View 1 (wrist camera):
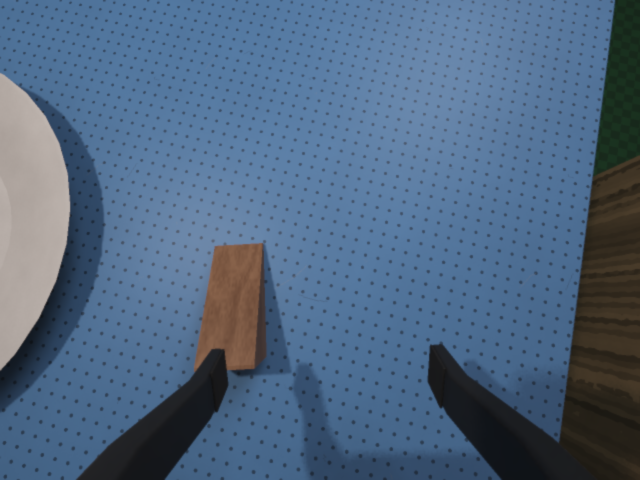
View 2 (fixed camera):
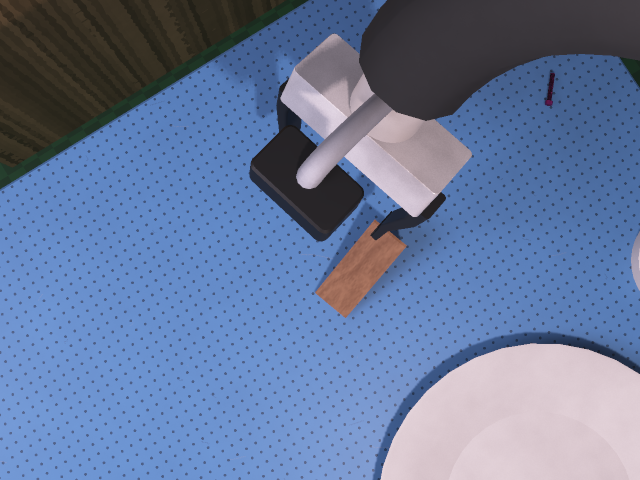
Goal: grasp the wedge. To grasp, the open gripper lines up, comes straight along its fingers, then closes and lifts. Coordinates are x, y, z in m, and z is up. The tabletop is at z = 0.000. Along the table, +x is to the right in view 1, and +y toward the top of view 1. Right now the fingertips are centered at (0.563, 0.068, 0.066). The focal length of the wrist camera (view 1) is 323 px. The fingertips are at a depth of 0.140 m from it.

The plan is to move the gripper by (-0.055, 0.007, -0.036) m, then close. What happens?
It's held firmly, and lifts cleanly.

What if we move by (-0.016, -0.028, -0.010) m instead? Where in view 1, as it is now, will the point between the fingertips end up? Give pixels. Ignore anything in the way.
(292, 426)

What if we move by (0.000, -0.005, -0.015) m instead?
(327, 370)

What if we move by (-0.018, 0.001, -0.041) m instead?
(294, 347)

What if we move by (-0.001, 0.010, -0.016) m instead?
(325, 337)
